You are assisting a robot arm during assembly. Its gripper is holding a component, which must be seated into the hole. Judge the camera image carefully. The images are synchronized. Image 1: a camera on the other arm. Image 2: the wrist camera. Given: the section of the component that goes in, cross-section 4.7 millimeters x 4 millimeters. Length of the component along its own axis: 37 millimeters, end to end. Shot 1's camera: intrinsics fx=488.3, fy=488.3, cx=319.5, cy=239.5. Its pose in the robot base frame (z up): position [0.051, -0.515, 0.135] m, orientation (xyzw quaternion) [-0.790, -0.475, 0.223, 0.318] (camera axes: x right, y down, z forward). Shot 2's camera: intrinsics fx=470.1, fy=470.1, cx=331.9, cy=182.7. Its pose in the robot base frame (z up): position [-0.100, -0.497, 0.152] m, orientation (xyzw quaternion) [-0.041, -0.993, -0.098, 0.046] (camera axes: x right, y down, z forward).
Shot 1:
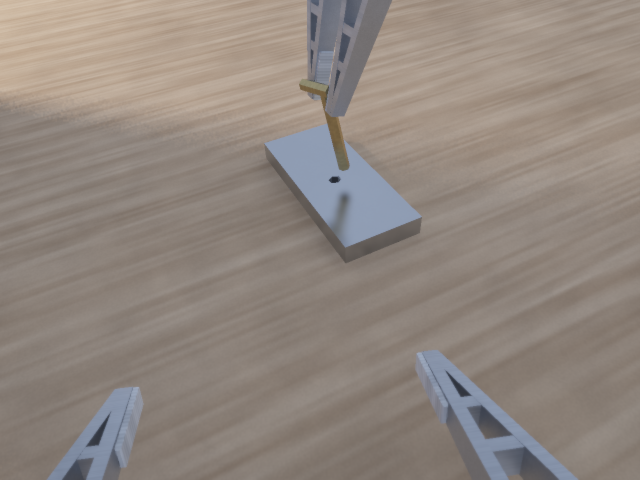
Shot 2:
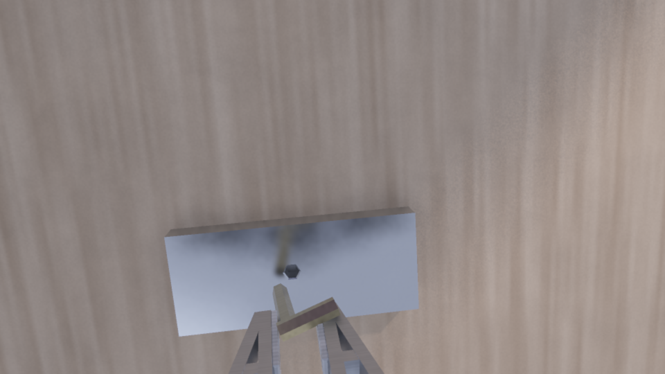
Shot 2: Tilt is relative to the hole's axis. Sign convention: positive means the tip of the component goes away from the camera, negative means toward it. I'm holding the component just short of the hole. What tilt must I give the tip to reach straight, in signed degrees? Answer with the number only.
-10

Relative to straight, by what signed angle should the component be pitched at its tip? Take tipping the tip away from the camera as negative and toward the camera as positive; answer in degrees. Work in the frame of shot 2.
+10°

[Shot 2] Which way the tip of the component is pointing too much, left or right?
It points too much to the left.

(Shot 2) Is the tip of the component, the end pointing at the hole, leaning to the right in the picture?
No

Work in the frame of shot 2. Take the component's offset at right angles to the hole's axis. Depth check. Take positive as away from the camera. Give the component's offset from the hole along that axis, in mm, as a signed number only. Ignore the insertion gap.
+3.0

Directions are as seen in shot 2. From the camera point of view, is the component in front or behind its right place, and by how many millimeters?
Behind, 3.0 mm

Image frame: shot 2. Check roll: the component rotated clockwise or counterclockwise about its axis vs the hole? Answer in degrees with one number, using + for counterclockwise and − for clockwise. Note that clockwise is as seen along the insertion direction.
+17

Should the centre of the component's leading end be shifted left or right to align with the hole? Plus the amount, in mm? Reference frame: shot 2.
right, 3.9 mm
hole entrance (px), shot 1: (334, 179)
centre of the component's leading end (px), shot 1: (344, 168)
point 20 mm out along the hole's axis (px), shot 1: (333, 138)
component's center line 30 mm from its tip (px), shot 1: (328, 102)
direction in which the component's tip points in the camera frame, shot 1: [0.23, 0.70, 0.68]
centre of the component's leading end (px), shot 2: (279, 290)
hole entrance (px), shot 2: (291, 272)
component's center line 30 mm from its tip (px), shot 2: (287, 321)
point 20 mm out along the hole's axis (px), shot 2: (293, 298)
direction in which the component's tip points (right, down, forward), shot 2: [-0.17, -0.02, 0.98]
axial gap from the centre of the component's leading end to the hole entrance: 7.3 mm
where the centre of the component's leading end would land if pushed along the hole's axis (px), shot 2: (279, 281)
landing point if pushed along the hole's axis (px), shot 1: (344, 182)

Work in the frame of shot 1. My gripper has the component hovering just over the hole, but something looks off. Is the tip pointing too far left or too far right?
Too far right.

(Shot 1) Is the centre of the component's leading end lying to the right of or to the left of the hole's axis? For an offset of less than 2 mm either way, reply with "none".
right

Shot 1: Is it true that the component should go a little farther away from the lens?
Yes

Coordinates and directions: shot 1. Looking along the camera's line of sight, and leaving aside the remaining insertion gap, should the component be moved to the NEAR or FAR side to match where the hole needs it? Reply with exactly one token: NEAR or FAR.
FAR
